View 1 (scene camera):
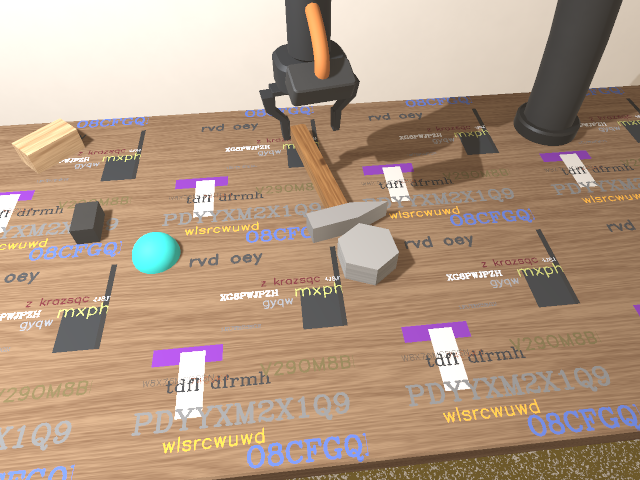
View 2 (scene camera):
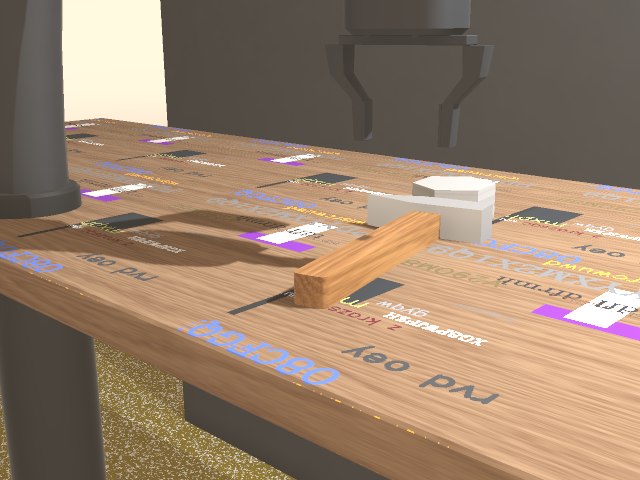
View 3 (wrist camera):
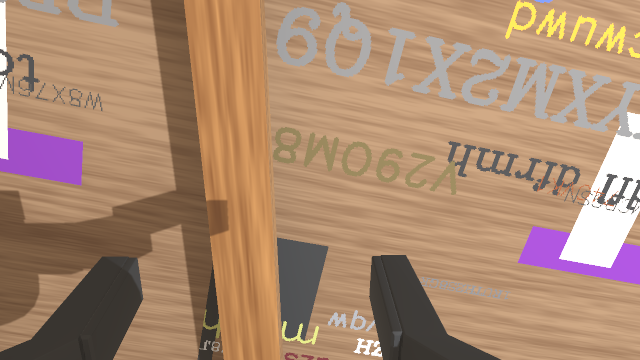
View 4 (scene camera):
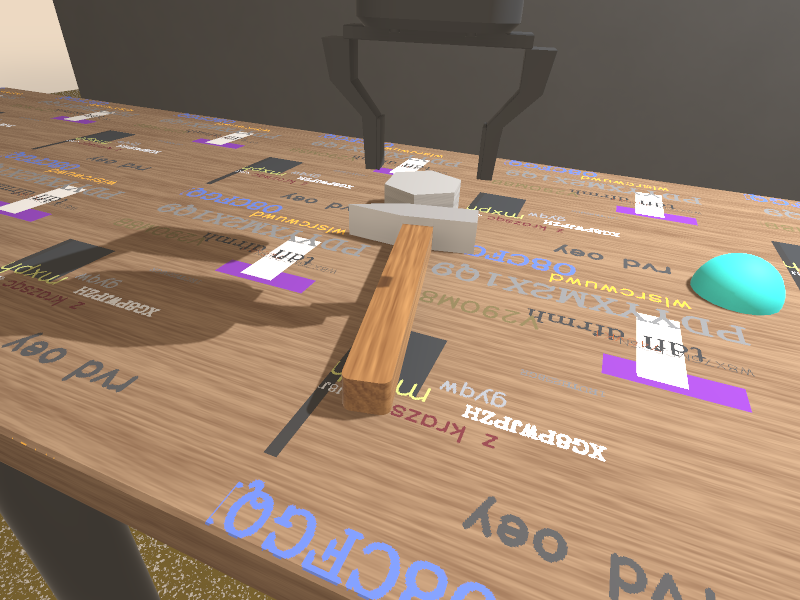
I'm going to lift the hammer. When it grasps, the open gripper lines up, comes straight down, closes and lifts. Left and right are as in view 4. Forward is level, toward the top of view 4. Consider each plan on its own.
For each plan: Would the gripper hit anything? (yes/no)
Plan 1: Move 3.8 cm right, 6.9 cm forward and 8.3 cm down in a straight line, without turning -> yes
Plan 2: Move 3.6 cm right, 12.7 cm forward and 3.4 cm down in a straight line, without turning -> no
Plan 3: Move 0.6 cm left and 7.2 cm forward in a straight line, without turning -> no
